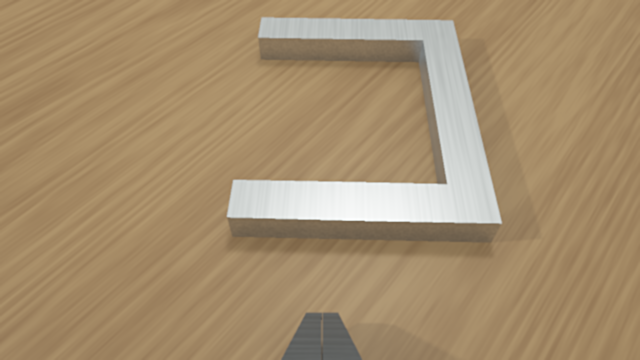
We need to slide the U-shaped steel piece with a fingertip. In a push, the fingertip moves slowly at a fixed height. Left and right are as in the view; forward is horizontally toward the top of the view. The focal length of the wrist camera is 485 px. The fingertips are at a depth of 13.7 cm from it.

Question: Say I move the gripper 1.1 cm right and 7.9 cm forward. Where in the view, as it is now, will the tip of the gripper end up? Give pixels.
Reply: (350, 125)

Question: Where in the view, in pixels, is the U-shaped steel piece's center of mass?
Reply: (387, 113)

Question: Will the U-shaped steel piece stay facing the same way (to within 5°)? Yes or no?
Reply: No
